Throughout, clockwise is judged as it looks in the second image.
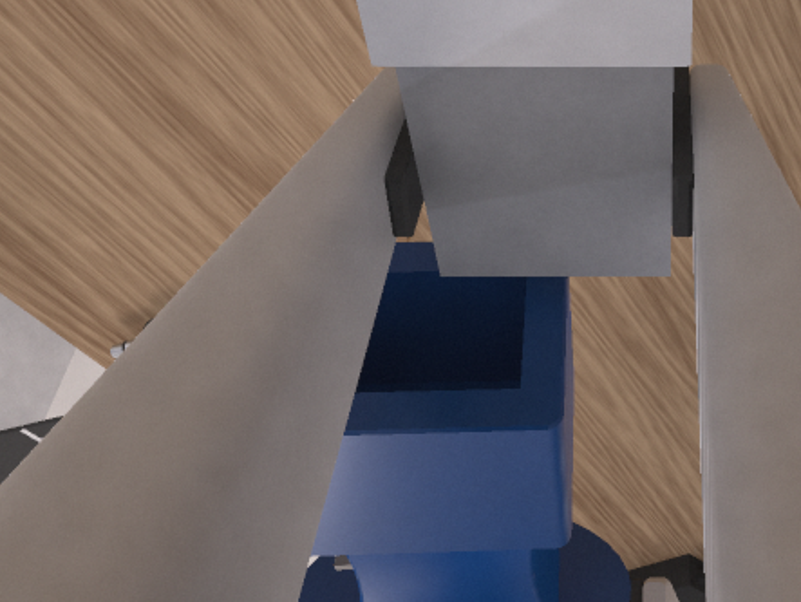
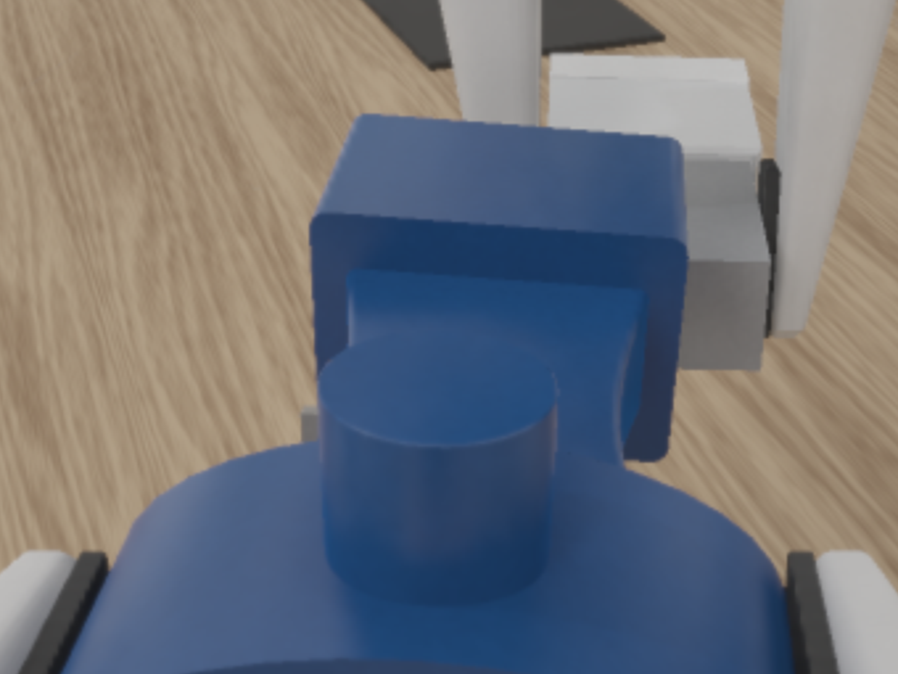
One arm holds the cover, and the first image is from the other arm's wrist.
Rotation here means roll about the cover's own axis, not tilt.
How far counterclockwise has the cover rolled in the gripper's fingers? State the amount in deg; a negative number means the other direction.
-4
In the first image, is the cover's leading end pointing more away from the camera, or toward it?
Toward
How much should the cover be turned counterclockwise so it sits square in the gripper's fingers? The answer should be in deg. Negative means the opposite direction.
4
